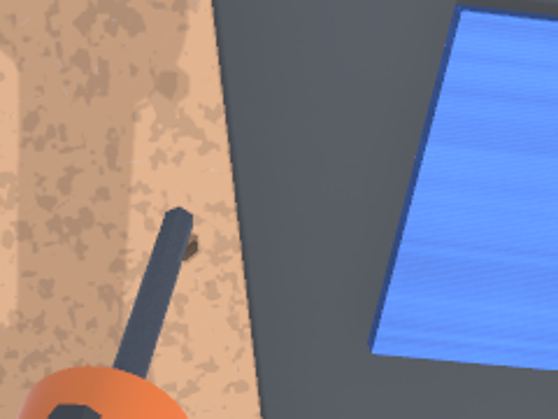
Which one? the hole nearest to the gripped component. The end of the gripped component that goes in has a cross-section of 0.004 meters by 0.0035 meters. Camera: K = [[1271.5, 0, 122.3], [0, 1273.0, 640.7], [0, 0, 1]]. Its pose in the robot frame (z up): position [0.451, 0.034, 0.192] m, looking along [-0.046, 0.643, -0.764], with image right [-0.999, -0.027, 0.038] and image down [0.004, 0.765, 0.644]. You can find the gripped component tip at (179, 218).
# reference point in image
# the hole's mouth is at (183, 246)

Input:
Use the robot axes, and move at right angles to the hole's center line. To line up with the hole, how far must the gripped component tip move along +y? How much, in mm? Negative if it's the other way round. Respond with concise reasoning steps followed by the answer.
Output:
Move right ≈ -0.2 mm, along [-0.97, -0.23, 0.00]
Move farther from the camera ≈ 13.1 mm, along [-0.23, 0.97, 0.00]
y: -0.2 × -0.23 + 13.1 × 0.97 = 12.8 mm
Answer: 12.8
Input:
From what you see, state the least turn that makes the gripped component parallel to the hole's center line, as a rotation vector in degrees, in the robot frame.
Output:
[13, -14, 0]
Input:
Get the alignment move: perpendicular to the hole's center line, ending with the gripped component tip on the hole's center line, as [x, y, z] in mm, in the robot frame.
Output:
[-2.8, 12.8, 0.0]
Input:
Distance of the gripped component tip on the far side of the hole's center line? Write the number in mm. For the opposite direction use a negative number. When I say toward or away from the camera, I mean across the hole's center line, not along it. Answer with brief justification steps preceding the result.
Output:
Tip at (179, 218), hole at (183, 246)
Gap along the axis ≈ 21.8 mm
Pushed straight in, it lands at (168, 157)
Its miss has a component of 89.9 px closer to the camera
Scale that way ≈ 6.86 px/mm
Offset = 89.9 / 6.86 = 13.1 mm
Answer: -13.1
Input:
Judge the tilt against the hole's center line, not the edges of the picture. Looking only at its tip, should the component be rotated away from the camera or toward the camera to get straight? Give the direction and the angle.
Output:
Away from the camera, 10°
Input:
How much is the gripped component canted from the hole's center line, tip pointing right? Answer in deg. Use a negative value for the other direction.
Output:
17
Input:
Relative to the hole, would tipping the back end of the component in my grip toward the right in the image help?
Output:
Yes
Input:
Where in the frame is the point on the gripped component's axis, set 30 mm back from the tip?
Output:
(128, 374)
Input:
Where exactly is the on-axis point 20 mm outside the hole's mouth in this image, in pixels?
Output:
(194, 307)
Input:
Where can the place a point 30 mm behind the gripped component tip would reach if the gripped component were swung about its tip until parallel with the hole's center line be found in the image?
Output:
(199, 326)
